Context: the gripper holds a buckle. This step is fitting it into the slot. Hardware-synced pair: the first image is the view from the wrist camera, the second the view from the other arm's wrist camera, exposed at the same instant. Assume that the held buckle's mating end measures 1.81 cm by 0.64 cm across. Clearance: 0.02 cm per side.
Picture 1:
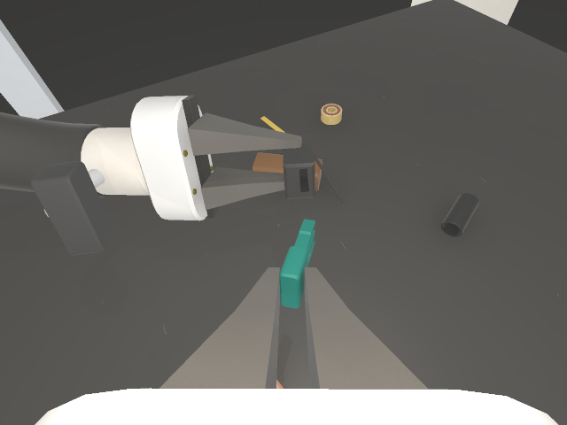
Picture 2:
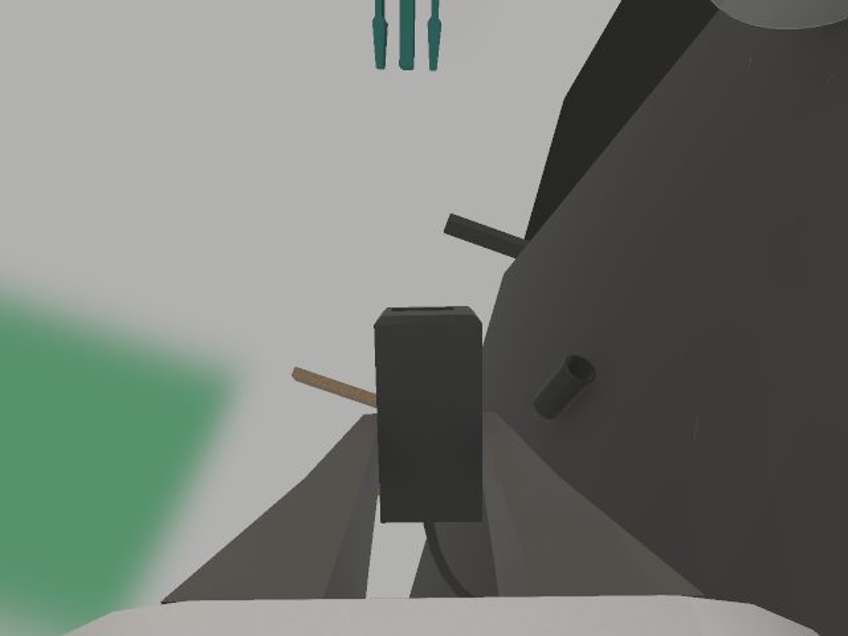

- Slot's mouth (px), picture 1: (304, 180)
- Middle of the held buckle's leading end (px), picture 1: (309, 231)
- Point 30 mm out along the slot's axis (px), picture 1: (306, 202)
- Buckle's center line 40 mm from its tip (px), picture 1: (291, 286)
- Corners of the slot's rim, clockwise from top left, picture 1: (299, 169), (309, 168), (309, 191), (300, 192)
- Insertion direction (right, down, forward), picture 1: [0.01, -0.54, 0.84]
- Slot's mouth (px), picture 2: (422, 309)
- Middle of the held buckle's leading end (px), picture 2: (406, 69)
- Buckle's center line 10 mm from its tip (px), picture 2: (407, 27)
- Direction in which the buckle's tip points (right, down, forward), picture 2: [-0.03, 0.92, 0.40]
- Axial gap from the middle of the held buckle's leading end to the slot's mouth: 66 mm
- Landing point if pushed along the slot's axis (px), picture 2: (412, 309)
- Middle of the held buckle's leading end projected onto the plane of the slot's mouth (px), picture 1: (303, 176)

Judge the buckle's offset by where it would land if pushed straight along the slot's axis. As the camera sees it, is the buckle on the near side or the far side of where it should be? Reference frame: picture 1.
the near side

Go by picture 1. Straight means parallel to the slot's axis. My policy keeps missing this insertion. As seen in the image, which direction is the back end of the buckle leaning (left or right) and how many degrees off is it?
Left, 15.4 degrees

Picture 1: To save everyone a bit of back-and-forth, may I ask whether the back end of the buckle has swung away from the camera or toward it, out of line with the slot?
Away

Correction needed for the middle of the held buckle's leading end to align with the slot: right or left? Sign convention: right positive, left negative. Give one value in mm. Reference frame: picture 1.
0

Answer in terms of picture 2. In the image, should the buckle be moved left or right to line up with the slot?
Right
